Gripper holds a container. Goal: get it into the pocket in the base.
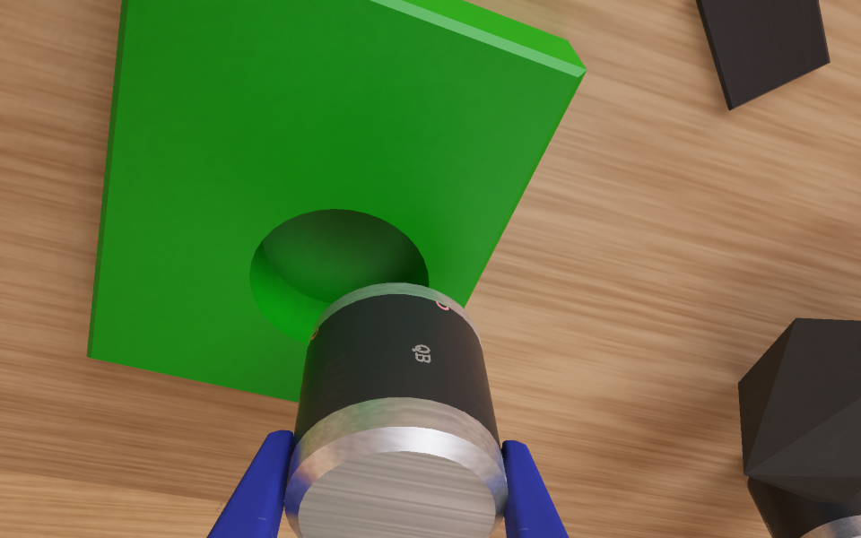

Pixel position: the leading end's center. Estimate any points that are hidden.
(394, 346)
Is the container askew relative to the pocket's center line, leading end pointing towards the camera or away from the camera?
away
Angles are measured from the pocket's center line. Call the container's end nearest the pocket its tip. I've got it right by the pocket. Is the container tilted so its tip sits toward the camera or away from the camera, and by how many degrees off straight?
Tip away from the camera, 4°
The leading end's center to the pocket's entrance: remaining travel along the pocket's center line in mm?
16 mm
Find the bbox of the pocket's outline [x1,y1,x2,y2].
[249, 209, 428, 350]
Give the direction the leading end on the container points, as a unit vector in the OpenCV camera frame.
[-0.06, -0.54, 0.84]
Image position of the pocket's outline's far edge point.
(338, 350)
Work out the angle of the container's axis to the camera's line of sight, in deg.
39
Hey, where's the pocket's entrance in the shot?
(340, 285)
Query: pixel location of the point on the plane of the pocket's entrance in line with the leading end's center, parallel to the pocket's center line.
(394, 288)
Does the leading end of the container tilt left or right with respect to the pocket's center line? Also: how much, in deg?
1° left
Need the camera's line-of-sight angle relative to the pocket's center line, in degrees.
38
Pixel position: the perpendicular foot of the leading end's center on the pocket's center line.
(333, 343)
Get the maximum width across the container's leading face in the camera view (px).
147
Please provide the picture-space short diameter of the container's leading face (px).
114
